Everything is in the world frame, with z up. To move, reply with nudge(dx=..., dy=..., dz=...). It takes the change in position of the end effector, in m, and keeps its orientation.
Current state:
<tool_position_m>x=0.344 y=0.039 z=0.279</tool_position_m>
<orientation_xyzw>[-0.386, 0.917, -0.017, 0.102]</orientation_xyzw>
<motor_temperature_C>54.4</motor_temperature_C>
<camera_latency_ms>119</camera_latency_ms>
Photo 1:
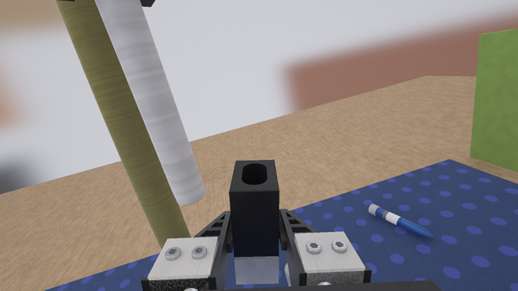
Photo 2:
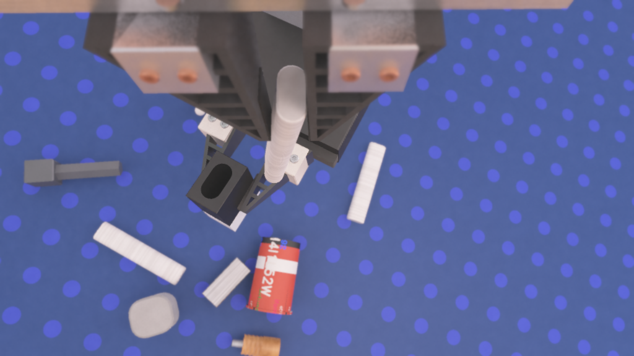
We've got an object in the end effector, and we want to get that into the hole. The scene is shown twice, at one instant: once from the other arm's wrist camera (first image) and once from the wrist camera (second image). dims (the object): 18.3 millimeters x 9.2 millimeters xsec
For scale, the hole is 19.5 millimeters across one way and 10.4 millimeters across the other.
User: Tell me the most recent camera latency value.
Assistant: 119 ms
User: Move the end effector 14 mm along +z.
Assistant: nudge(dx=0.000, dy=0.000, dz=0.014)
